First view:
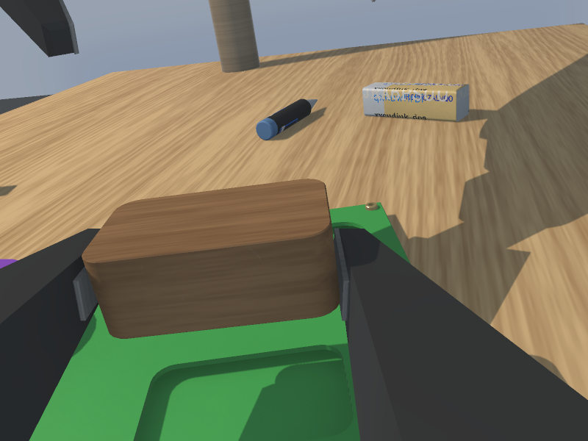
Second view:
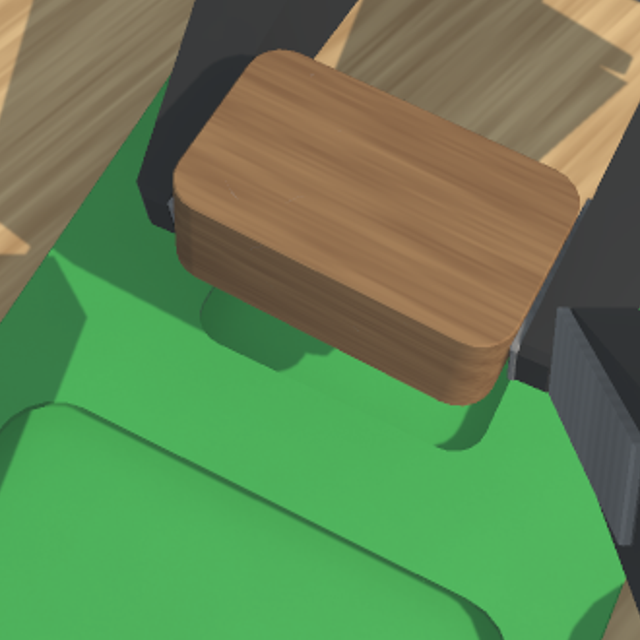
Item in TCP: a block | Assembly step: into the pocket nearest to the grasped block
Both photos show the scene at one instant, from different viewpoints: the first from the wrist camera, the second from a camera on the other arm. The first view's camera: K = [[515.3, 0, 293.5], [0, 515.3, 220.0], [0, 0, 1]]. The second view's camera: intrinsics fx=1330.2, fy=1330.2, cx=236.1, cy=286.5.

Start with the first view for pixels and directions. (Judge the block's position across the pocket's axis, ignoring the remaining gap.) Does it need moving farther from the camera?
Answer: No.
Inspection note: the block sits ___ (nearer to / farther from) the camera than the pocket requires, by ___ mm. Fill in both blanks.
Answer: Farther from, 6 mm
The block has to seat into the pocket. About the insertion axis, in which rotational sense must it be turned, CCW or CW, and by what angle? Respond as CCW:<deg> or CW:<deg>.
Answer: CCW:2
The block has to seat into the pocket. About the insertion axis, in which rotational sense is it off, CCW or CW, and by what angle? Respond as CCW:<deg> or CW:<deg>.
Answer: CW:2
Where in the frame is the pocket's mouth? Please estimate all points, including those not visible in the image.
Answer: [244, 396]
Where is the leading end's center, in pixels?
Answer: [228, 288]
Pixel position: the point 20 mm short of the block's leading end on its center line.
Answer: [213, 222]
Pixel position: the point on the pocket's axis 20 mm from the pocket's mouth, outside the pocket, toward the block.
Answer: [231, 340]
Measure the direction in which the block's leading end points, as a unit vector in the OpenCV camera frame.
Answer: [0.13, 0.89, 0.43]
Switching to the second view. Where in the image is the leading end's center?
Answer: [362, 258]
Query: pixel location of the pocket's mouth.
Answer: [365, 319]
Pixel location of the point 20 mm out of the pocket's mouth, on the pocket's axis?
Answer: [376, 268]
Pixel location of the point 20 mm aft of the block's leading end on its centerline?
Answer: [374, 194]
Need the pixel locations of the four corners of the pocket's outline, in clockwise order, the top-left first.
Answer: [271, 190], [542, 310], [471, 463], [186, 328]
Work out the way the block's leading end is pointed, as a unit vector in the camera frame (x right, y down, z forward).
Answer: [-0.01, 0.48, 0.88]
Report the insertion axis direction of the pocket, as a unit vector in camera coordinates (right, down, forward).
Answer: [-0.01, 0.48, 0.88]
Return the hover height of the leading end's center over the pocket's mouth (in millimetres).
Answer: 33 mm
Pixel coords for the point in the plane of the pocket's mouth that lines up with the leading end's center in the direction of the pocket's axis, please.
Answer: [346, 343]
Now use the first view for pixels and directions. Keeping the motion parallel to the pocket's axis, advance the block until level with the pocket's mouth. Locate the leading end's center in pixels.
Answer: [249, 380]
